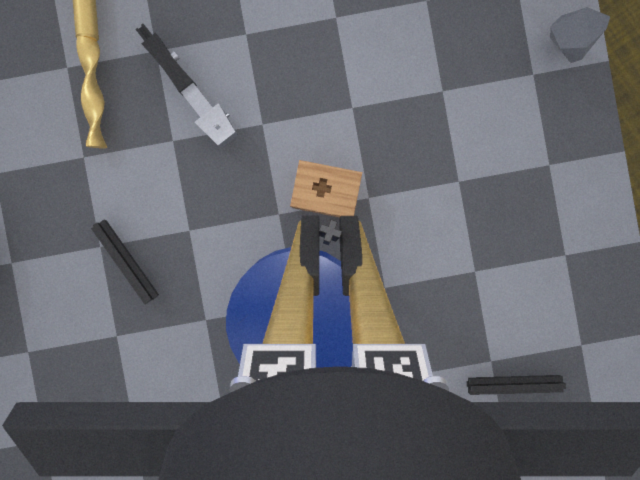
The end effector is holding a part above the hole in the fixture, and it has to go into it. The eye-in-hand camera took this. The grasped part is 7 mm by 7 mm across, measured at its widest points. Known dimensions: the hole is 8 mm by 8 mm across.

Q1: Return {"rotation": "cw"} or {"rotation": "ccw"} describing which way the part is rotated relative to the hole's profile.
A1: {"rotation": "cw"}
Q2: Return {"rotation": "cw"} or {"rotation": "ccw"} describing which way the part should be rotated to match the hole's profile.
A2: {"rotation": "ccw"}
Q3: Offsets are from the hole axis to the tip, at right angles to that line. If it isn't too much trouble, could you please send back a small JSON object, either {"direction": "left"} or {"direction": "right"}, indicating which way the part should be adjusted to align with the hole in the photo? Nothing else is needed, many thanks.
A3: {"direction": "left"}
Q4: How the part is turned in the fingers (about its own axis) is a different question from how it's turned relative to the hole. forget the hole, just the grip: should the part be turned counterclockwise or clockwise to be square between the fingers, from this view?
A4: counterclockwise
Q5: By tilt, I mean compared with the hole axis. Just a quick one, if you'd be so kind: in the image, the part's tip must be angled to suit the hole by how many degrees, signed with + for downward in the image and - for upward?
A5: -2°
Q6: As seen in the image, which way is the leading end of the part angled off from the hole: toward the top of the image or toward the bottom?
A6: bottom
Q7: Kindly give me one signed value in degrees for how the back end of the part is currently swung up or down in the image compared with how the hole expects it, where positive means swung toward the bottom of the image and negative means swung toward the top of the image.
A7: -2°
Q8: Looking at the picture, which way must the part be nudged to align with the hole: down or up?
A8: Up
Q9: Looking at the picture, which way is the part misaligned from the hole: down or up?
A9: Down
